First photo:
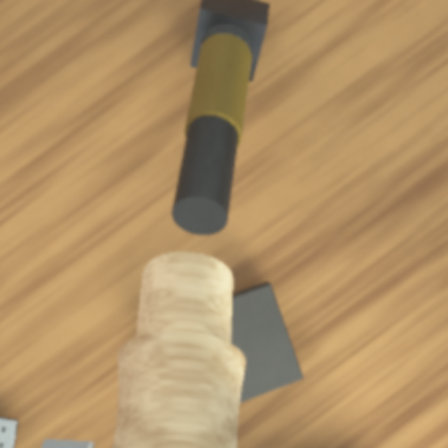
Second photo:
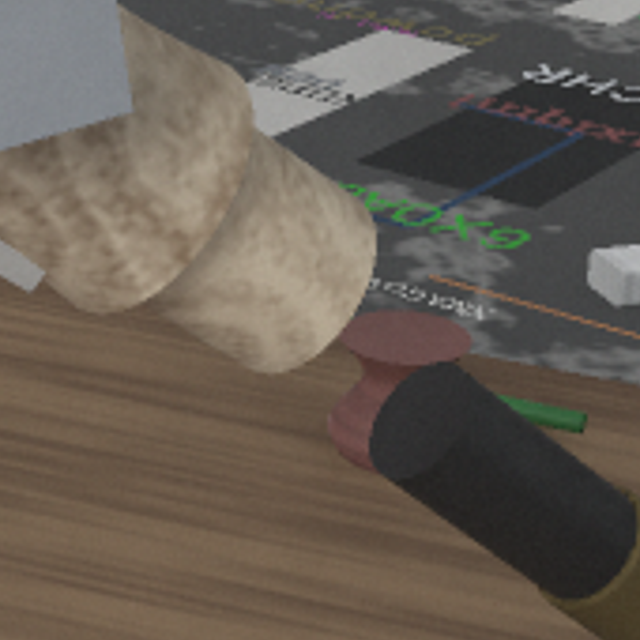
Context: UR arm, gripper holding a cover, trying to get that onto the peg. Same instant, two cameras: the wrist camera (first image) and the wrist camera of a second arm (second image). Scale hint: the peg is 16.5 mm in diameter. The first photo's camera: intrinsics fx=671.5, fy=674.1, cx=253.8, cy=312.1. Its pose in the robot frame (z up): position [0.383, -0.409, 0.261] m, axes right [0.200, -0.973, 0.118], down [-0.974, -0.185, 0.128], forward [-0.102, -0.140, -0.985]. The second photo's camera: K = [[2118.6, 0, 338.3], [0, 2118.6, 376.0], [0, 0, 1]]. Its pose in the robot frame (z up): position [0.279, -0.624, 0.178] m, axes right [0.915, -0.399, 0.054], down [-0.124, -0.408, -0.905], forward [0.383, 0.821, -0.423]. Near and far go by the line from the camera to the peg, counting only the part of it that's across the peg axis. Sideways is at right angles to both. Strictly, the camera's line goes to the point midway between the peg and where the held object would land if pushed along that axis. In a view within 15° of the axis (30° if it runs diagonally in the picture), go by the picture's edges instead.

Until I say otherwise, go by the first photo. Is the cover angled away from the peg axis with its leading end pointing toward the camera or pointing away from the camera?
toward

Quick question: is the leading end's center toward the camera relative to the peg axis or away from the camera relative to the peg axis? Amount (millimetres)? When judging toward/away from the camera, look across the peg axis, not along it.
toward, 4.7 mm

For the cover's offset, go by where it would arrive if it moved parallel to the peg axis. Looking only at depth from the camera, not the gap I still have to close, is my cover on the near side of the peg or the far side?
It's on the near side.

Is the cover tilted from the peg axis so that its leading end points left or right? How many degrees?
left, 4°

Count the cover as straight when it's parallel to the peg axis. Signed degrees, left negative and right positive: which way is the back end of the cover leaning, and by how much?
+4°

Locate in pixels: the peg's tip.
(199, 216)

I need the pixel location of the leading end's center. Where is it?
(188, 276)

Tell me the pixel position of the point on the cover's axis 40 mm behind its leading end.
(177, 421)

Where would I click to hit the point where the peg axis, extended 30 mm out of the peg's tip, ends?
(186, 301)

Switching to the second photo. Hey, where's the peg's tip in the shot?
(419, 419)

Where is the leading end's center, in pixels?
(302, 283)

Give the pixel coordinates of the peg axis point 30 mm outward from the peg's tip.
(251, 295)

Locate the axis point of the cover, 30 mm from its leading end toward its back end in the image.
(113, 161)

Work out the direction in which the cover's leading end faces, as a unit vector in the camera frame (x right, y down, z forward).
[0.67, 0.41, 0.62]

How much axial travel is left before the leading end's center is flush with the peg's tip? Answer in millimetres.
25.3 mm

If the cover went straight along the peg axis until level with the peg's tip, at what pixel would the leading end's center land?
(440, 388)

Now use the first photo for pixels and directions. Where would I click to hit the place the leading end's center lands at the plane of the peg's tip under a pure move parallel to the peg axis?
(199, 205)

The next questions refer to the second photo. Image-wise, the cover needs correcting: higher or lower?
Lower

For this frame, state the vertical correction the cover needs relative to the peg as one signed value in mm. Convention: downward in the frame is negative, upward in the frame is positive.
-4.7 mm
